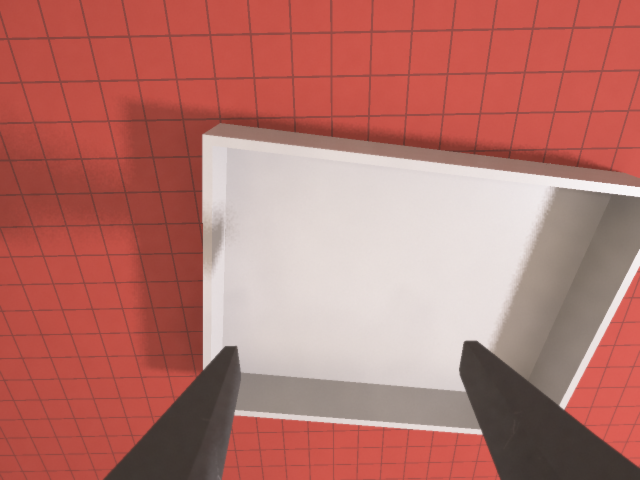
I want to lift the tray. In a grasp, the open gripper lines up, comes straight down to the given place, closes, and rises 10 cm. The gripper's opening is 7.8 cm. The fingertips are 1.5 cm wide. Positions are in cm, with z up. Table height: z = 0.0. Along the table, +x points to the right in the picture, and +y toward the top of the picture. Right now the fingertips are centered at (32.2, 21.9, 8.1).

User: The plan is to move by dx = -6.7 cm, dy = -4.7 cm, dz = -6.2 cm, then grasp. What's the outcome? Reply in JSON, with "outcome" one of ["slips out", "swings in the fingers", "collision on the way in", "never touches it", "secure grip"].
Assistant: {"outcome": "secure grip"}

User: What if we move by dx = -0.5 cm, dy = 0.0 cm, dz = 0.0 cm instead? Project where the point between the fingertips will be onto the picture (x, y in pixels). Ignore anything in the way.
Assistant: (337, 358)

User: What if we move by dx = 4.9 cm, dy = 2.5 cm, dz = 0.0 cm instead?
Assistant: (502, 295)

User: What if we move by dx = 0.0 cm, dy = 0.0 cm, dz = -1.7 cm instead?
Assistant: (346, 327)

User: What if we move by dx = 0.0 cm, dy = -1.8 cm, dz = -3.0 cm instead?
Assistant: (343, 343)

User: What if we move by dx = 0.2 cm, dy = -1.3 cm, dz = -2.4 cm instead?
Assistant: (348, 342)

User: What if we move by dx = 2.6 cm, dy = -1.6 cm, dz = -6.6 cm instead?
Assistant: (388, 294)

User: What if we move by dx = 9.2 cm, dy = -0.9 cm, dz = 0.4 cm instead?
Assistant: (609, 383)

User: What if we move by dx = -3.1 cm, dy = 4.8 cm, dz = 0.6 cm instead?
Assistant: (250, 243)
